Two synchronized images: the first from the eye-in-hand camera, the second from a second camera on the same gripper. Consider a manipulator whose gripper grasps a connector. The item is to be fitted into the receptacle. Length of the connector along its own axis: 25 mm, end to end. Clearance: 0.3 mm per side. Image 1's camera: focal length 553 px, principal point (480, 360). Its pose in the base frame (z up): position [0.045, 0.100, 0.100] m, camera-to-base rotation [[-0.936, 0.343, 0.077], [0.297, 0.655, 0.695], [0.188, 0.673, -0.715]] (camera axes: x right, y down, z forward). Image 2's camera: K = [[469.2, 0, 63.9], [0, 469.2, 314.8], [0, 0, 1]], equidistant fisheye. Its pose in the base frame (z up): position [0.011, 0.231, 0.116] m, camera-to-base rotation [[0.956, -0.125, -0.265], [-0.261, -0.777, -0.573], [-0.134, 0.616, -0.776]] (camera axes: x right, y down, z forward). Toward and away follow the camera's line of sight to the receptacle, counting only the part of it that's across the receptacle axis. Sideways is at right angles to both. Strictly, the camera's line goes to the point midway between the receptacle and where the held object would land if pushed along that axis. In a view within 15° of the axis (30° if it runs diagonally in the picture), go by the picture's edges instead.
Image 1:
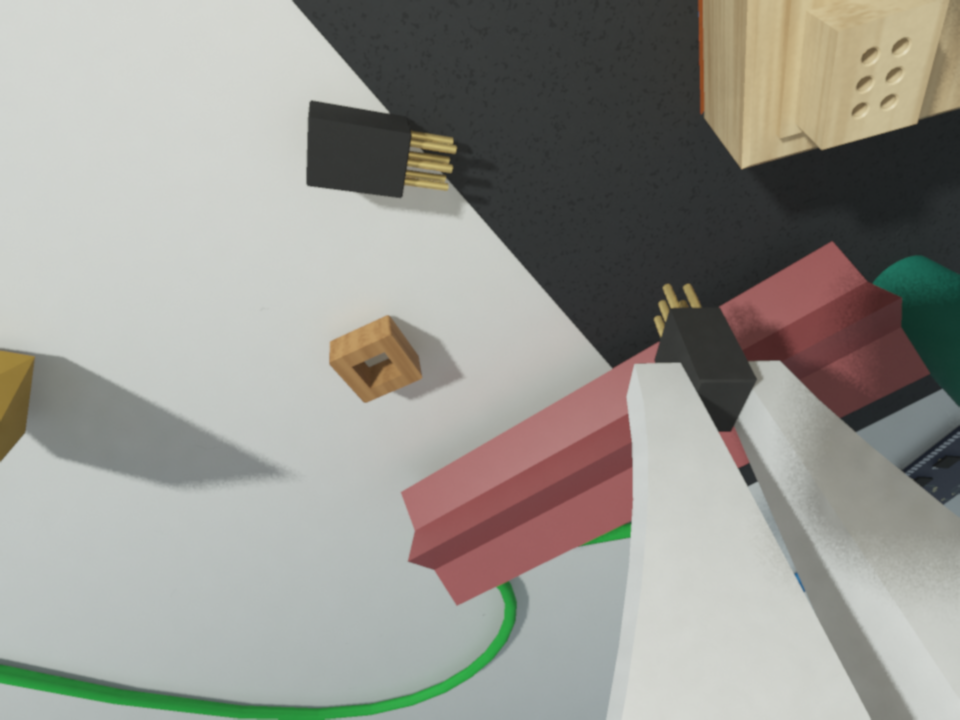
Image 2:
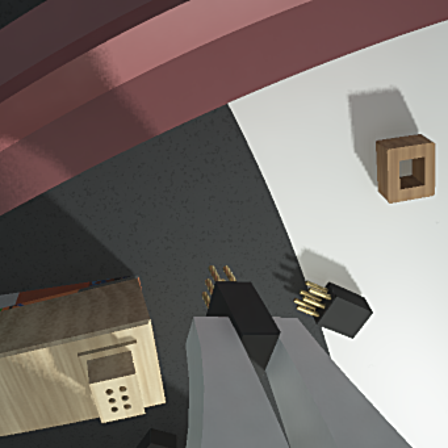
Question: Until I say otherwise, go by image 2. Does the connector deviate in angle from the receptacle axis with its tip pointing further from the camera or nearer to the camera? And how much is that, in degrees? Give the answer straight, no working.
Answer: 2° nearer
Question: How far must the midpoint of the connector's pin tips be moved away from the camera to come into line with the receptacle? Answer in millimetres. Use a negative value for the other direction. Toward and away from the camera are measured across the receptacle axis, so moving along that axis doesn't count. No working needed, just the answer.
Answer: 27.3
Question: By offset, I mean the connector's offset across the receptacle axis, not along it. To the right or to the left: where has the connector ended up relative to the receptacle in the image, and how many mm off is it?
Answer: To the right, 30.6 mm
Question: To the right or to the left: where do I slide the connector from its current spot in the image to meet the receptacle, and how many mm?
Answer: To the left, 30.6 mm
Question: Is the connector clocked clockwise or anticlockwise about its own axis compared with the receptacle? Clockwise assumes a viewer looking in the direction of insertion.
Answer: Clockwise
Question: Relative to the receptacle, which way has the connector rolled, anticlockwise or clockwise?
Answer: Clockwise
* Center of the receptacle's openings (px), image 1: (880, 80)
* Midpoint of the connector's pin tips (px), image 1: (672, 303)
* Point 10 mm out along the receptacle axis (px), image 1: (925, 112)
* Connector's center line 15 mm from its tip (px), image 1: (697, 362)
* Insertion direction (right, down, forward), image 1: [-0.03, -0.72, 0.69]
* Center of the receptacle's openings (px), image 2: (118, 399)
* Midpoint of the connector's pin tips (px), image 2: (214, 281)
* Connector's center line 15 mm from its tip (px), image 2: (236, 324)
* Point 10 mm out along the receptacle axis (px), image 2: (122, 428)
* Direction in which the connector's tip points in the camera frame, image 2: [-0.04, -0.62, 0.78]
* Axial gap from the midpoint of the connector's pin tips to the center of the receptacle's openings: 0.3 mm
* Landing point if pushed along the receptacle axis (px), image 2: (214, 280)
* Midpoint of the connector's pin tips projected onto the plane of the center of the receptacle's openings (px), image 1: (671, 302)
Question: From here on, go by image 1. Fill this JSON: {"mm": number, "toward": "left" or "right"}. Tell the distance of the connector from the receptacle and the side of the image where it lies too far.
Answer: {"mm": 38.7, "toward": "left"}
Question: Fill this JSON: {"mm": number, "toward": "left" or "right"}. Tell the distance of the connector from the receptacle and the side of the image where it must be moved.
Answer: {"mm": 38.7, "toward": "right"}
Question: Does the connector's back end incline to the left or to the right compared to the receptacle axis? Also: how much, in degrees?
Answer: 1° right
